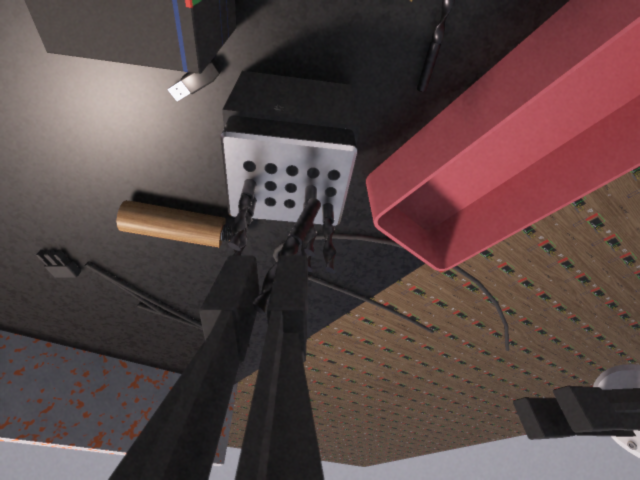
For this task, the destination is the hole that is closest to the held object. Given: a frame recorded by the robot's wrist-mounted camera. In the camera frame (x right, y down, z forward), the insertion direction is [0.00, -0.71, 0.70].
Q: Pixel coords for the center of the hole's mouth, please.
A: (313, 173)
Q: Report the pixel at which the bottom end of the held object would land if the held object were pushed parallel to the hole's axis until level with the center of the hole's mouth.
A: (315, 175)
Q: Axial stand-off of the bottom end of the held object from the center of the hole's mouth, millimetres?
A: 23.2 mm
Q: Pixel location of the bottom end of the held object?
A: (315, 202)
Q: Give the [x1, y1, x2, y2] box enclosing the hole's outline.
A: [306, 167, 319, 178]
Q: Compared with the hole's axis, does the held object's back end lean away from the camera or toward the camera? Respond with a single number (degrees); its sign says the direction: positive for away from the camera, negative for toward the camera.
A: -1
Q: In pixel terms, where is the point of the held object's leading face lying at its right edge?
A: (320, 204)
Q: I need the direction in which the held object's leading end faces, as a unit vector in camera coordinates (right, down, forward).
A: [0.31, -0.66, 0.68]
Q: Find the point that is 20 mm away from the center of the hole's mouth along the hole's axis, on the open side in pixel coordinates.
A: (313, 196)
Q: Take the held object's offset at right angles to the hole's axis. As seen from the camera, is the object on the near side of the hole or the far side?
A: far
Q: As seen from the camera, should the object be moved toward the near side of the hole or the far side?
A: near
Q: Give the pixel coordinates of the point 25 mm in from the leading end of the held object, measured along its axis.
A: (296, 237)
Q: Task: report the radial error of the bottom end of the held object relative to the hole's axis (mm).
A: 1.6
